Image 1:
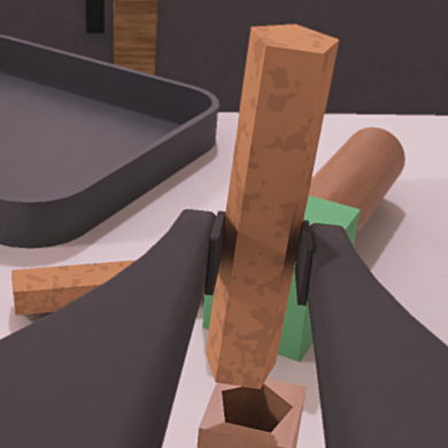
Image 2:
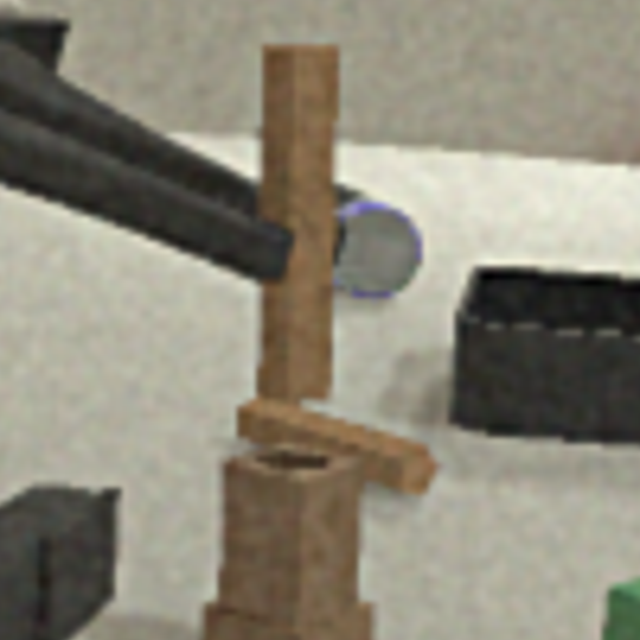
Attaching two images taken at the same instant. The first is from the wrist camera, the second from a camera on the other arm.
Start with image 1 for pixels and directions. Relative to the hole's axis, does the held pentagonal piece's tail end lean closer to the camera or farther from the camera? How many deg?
0°
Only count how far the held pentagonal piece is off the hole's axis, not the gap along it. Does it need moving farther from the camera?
Yes.
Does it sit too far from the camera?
No.
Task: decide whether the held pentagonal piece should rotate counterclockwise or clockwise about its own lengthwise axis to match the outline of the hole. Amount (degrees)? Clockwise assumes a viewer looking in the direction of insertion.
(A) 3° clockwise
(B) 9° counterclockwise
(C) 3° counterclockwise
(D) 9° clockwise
D
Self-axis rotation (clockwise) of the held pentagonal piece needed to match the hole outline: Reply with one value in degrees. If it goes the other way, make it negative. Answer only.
9
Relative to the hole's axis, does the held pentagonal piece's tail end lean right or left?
Right
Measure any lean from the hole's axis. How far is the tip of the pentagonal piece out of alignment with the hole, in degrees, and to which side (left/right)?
2 degrees, left
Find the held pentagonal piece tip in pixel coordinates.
(239, 366)
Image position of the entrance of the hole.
(254, 406)
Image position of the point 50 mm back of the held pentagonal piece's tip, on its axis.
(289, 70)
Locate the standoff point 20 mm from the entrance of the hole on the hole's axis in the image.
(266, 309)
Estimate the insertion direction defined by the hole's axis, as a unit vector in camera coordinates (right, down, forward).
[-0.08, 0.86, 0.51]
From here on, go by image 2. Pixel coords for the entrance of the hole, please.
(293, 461)
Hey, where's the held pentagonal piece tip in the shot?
(296, 395)
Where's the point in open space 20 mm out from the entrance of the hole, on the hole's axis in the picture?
(298, 335)
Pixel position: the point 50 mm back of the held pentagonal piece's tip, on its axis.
(302, 75)
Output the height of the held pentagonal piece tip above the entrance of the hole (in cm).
1.0 cm
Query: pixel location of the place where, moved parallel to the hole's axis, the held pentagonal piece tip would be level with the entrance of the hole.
(294, 454)
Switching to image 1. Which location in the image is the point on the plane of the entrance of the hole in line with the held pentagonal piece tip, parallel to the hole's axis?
(234, 411)
